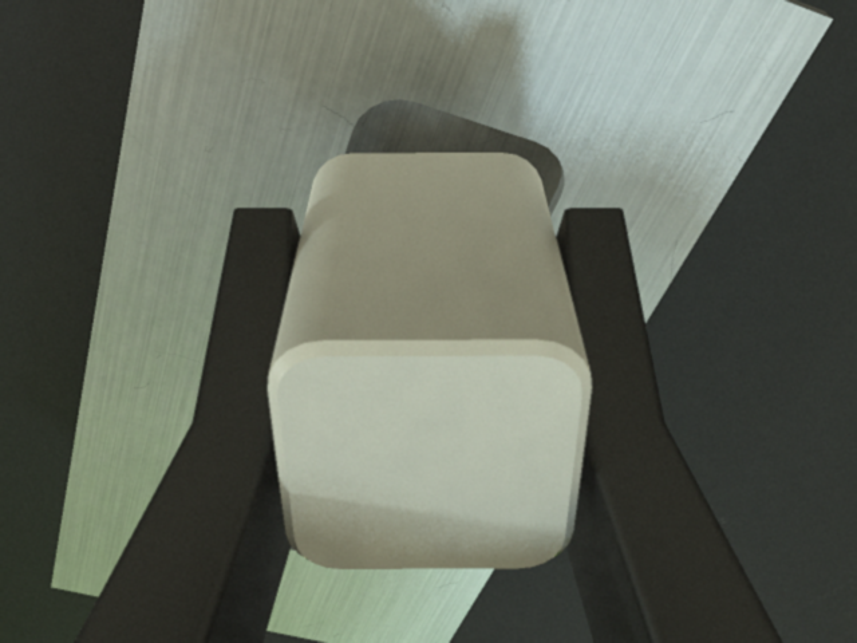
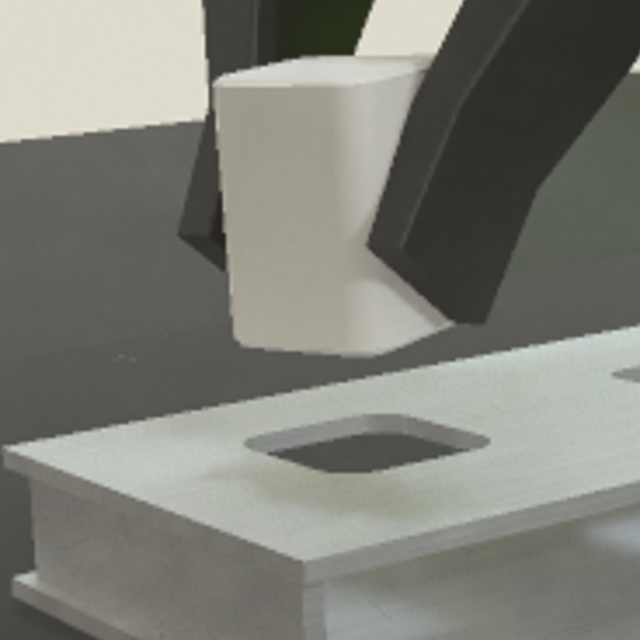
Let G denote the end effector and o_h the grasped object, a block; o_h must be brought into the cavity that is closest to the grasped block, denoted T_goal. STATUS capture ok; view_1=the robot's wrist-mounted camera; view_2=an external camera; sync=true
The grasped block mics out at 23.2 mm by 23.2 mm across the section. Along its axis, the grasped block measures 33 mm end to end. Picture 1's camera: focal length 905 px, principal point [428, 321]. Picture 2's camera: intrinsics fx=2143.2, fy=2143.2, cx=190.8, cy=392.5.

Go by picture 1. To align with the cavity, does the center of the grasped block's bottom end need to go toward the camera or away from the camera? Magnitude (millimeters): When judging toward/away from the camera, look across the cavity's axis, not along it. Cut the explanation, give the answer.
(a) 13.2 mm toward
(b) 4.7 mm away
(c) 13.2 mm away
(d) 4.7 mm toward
b
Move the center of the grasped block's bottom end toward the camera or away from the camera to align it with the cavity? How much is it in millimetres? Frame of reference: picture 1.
Away, 4.7 mm
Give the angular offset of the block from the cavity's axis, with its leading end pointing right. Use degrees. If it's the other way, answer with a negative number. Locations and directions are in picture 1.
0
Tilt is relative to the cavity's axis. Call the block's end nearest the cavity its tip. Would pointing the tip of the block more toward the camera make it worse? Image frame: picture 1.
No
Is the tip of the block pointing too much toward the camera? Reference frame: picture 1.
No
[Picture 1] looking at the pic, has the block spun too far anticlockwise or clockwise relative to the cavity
anticlockwise
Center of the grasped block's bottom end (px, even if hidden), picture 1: [427, 252]
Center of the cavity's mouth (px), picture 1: [437, 216]
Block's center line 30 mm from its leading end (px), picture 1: [429, 441]
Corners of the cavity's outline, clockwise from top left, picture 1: [366, 86], [580, 156], [497, 325], [307, 271]
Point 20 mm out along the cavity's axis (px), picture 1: [439, 312]
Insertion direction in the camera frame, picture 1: [0.00, -0.60, 0.80]
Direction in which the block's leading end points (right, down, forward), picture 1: [-0.01, -0.56, 0.83]
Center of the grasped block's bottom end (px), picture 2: [349, 332]
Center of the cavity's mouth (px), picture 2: [365, 442]
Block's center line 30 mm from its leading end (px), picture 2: [332, 94]
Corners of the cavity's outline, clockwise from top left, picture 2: [225, 441], [384, 409], [509, 442], [344, 478]
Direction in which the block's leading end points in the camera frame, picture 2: [0.09, 0.97, 0.25]
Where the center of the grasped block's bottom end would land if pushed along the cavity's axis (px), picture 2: [353, 451]
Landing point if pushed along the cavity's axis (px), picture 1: [427, 182]
